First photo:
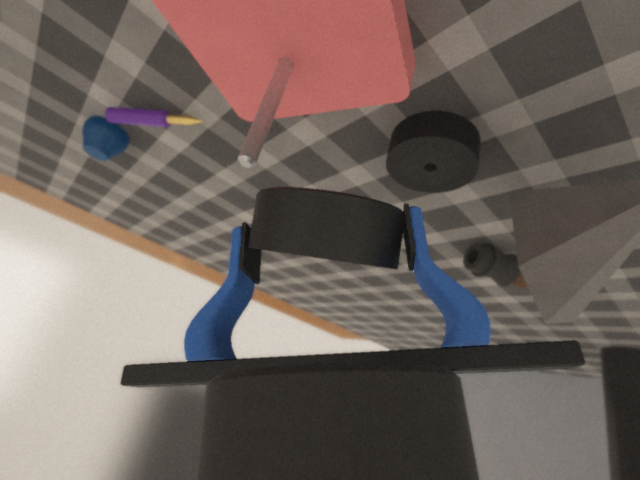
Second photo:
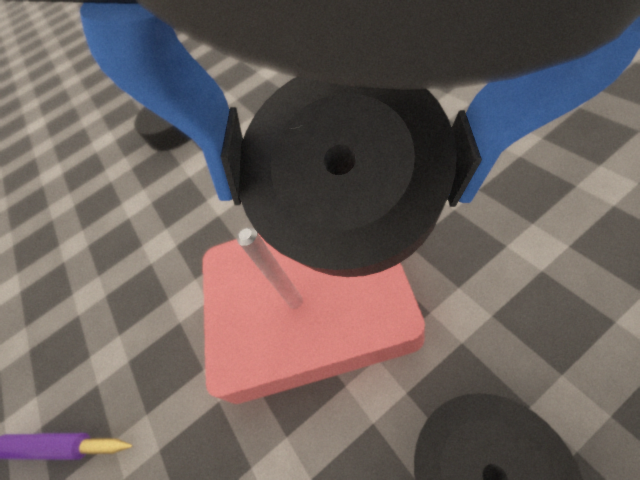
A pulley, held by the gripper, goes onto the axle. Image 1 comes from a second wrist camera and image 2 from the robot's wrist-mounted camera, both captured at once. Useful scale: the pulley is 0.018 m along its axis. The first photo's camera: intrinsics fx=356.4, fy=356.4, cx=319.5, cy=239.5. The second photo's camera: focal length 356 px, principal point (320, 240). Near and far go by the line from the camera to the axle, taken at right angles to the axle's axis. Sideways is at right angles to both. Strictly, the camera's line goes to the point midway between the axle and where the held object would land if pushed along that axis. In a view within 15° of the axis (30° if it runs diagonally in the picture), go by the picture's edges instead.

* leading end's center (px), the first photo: (330, 204)
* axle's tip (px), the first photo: (245, 164)
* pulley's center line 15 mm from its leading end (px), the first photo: (324, 248)
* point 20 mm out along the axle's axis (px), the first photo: (227, 208)
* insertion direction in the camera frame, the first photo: [0.24, -0.88, 0.40]
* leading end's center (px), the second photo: (350, 186)
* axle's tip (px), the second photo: (245, 234)
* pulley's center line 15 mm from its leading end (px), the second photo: (341, 165)
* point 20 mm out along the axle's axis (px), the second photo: (215, 195)
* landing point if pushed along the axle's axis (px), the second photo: (357, 216)
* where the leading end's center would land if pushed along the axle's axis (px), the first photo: (339, 171)
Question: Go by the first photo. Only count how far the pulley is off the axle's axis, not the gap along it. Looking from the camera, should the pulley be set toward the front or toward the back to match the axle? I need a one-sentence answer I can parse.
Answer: It should be set toward the back.
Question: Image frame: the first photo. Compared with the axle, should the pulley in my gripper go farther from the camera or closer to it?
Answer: It should go farther from the camera.
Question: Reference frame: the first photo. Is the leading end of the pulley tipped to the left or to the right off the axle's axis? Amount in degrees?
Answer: left, 10°
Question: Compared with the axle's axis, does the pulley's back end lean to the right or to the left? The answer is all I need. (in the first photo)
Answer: right
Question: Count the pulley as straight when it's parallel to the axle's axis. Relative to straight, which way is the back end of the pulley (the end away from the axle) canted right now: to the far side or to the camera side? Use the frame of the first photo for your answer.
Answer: Far side
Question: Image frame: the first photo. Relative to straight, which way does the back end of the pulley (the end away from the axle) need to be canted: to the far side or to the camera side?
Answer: Camera side
